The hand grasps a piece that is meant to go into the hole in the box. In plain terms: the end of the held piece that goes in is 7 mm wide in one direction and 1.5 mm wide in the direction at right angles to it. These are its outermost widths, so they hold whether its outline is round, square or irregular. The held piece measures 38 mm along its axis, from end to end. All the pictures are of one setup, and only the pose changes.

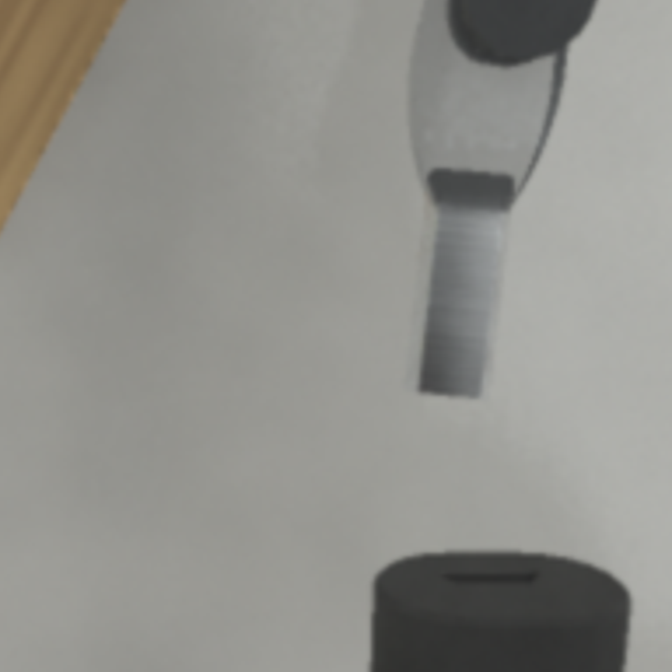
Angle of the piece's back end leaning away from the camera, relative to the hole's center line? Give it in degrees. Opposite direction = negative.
14
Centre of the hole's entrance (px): (490,576)
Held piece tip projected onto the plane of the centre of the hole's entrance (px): (438,560)
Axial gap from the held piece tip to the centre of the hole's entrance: 14.2 mm

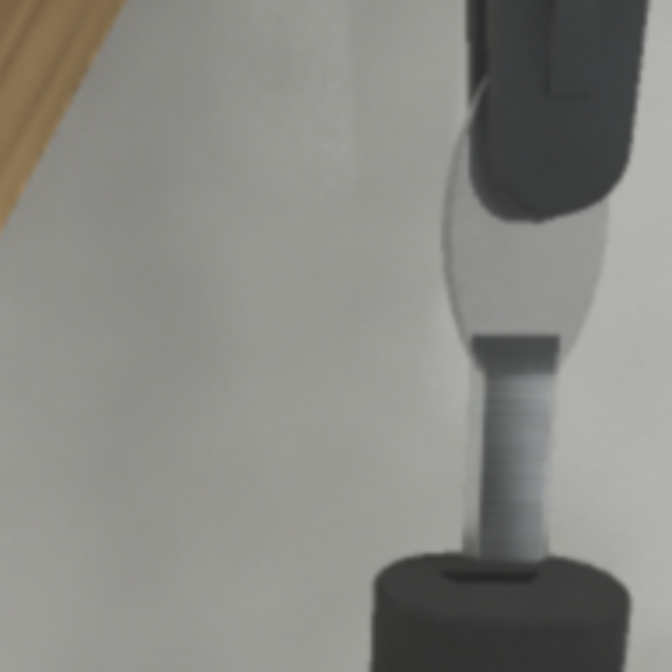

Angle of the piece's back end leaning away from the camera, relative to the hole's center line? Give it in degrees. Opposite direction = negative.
9
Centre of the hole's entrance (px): (490,576)
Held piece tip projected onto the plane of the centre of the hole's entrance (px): (505,581)
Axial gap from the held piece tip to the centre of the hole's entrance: 1.9 mm

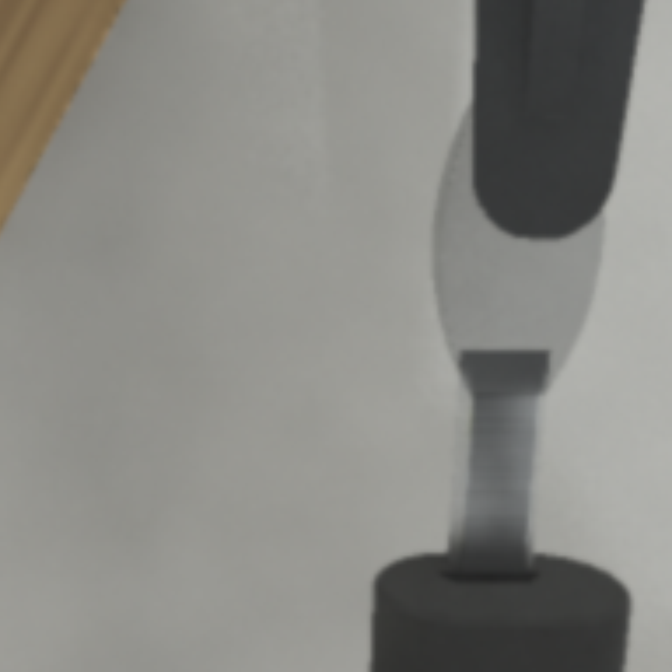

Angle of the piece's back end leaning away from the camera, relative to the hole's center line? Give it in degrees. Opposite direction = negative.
0
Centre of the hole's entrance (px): (490,576)
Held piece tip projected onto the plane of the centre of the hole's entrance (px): (490,576)
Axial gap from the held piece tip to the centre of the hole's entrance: 0.6 mm

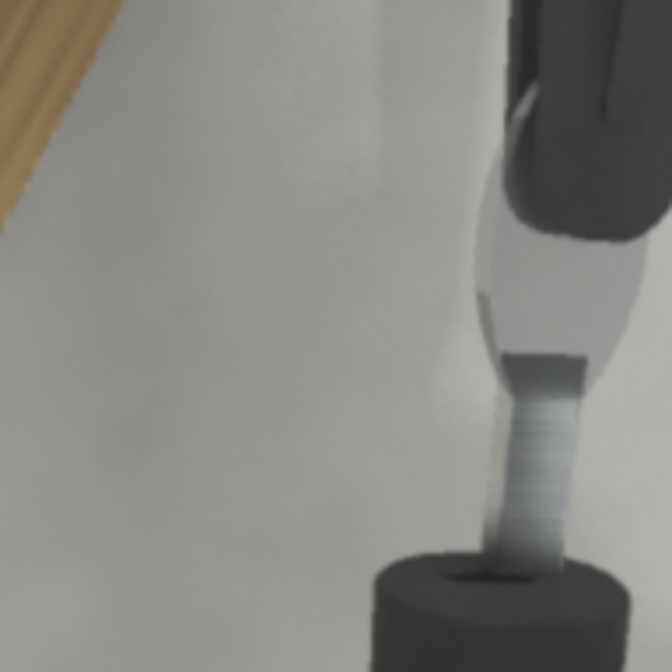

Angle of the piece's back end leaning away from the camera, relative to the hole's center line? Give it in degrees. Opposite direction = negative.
2
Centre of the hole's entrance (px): (490,576)
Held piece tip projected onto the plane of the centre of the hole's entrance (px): (522,577)
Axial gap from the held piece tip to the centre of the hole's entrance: 0.3 mm

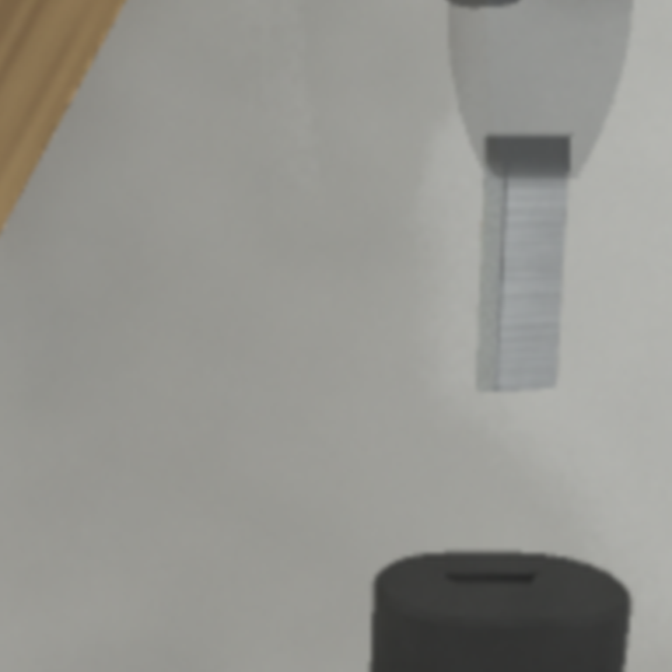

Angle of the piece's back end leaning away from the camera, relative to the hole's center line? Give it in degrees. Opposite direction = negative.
3
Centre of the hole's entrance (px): (490,576)
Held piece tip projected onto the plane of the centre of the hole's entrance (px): (505,598)
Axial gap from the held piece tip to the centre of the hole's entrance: 16.6 mm

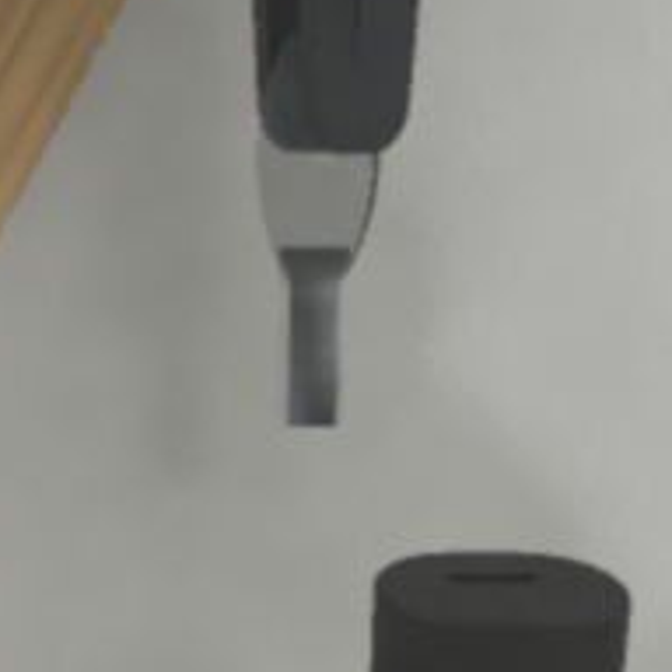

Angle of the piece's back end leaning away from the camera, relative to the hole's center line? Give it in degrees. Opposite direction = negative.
5
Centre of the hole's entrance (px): (490,576)
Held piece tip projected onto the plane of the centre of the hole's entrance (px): (309,482)
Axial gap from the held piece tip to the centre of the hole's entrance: 6.0 mm

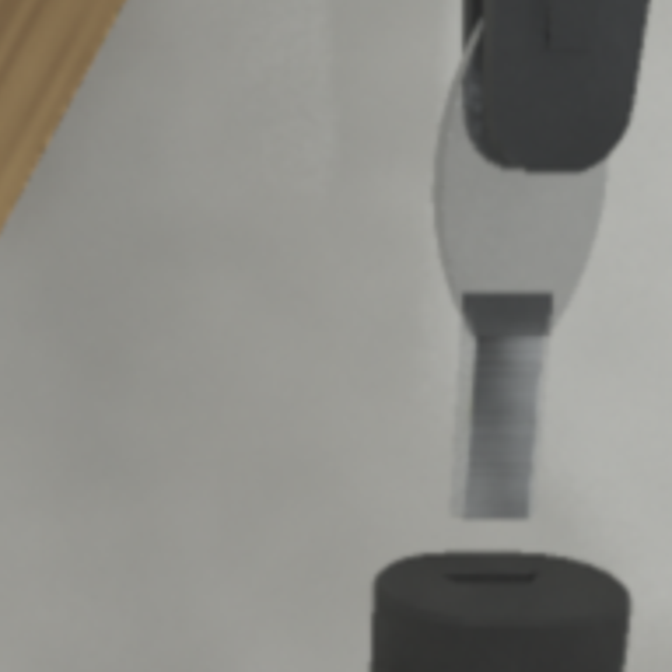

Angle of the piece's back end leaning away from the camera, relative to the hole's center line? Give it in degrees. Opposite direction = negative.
0
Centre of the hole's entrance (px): (490,576)
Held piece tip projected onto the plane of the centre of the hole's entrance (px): (490,576)
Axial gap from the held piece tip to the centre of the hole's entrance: 5.1 mm

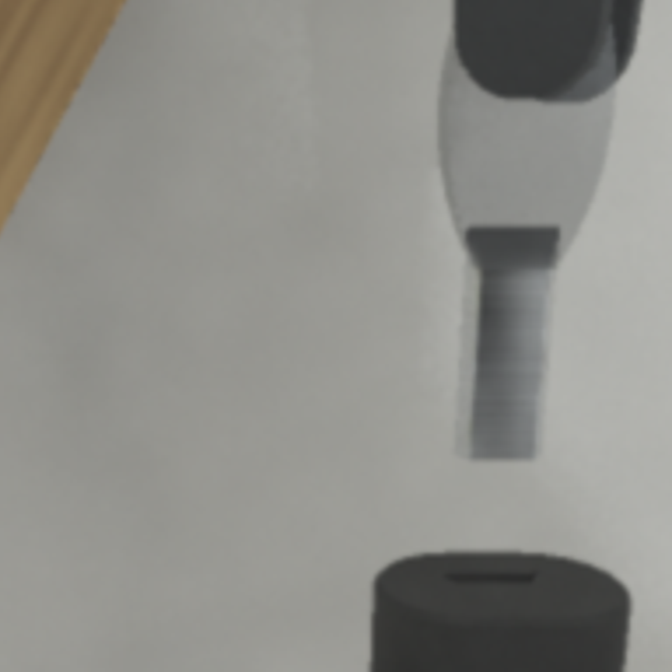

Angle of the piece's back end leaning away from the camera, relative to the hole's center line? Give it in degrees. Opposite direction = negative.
0
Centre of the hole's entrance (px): (490,576)
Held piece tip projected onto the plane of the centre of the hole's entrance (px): (491,576)
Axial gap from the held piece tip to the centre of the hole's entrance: 10.0 mm
